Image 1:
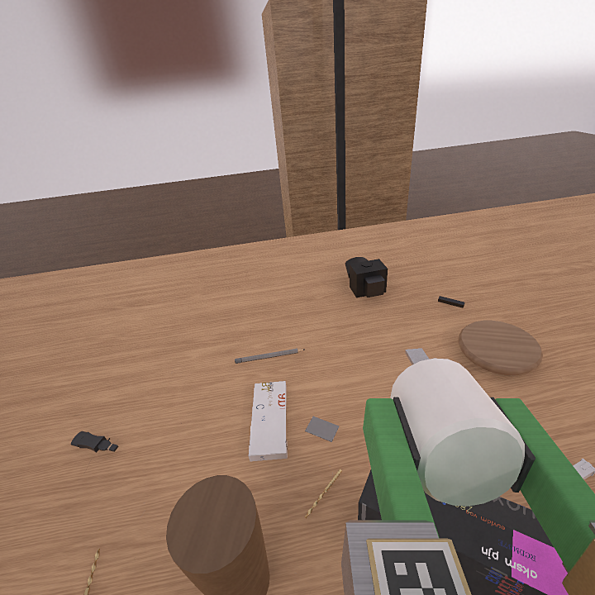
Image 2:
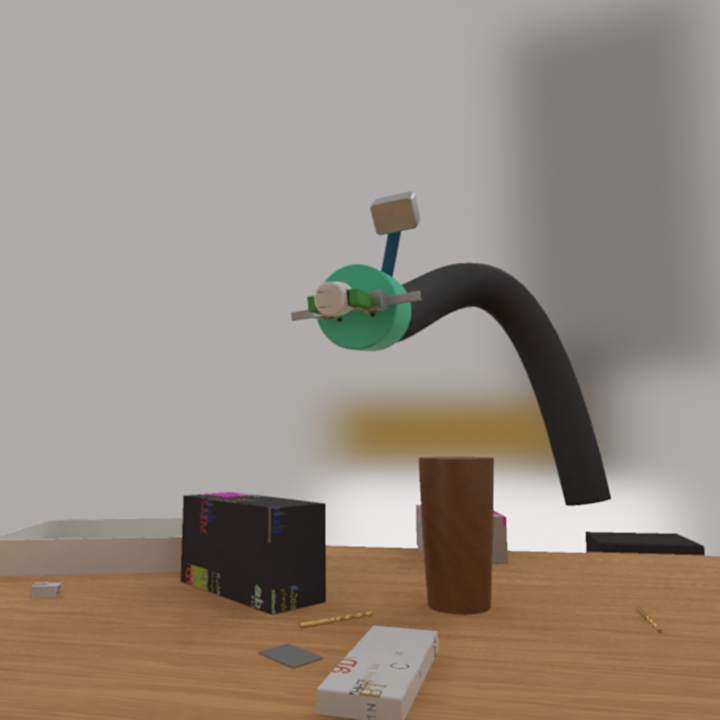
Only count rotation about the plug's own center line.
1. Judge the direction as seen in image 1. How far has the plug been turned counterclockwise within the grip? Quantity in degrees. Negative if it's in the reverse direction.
5
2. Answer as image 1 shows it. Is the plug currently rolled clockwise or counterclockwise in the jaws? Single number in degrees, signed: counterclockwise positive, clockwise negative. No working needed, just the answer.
5
